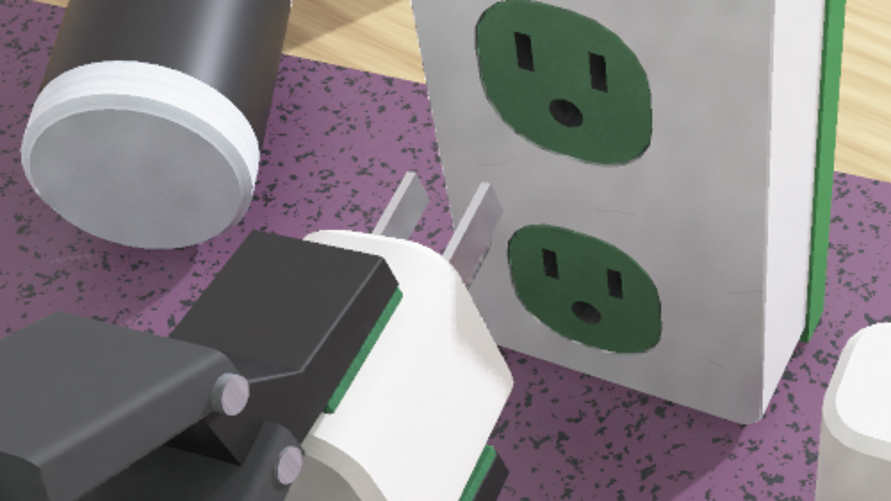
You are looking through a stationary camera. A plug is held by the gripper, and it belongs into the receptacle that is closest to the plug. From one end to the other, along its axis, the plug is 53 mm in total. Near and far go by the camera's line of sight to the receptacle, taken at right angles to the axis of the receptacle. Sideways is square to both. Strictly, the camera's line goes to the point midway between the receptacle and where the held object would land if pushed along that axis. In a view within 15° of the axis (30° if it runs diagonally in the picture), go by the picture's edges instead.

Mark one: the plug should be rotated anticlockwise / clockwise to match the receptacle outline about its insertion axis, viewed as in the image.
clockwise
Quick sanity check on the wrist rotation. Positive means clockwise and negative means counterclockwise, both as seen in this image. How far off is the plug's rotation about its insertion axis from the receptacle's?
-10.0°
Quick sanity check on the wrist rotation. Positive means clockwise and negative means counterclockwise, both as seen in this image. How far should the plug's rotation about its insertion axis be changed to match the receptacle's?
10.0°
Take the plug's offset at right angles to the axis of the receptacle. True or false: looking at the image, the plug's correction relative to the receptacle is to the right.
True
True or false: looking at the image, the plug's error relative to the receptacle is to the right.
False
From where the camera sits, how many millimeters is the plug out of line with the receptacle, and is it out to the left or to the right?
1.5 mm, to the left
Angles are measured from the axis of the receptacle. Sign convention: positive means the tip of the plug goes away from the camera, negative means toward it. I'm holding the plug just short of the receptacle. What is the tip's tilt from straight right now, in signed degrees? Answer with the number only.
-3.8
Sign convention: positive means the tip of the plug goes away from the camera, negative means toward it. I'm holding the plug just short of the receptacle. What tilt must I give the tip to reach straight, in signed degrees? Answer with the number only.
3.8
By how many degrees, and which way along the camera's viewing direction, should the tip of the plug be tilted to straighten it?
3.8° away from the camera
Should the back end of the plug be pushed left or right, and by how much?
Left, 5.0°
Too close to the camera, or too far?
Too far.
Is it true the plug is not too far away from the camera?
No
